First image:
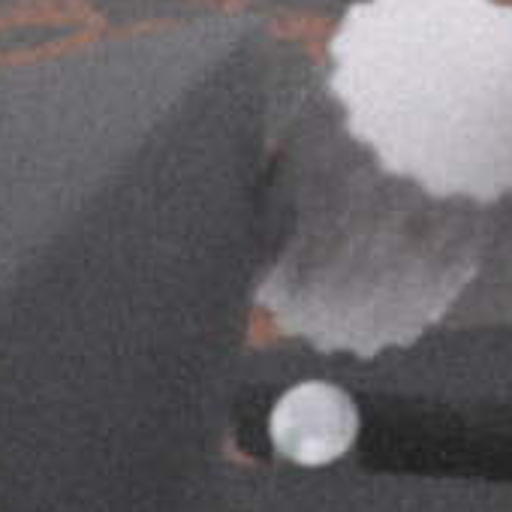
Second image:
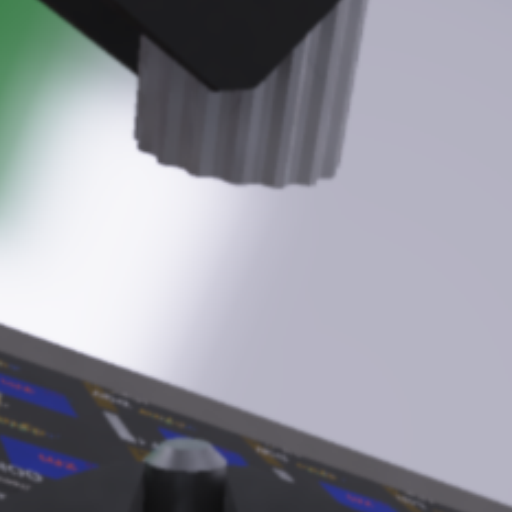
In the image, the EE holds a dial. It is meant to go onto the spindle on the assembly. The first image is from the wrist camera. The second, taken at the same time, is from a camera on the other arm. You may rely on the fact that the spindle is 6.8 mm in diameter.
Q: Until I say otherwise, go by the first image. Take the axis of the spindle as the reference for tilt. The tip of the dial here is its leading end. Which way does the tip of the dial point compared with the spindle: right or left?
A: Left
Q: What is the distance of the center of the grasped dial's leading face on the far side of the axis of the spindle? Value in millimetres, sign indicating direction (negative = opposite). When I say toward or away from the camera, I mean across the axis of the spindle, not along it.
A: 2.2
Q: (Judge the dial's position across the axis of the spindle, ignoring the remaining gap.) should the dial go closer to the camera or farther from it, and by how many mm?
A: closer to the camera, 2.2 mm
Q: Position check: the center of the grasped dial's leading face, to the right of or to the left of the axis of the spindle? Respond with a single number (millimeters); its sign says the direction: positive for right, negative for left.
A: 2.8
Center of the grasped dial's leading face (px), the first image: (346, 249)
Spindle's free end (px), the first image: (314, 415)
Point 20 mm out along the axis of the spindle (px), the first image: (308, 306)
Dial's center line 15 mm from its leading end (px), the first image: (419, 141)
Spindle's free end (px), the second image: (186, 444)
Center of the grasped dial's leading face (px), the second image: (236, 152)
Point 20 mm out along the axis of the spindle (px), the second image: (198, 199)
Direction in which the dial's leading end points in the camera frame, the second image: [-0.15, 0.86, 0.49]
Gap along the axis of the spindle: 23.8 mm
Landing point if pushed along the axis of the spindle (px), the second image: (221, 451)
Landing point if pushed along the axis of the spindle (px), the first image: (348, 386)
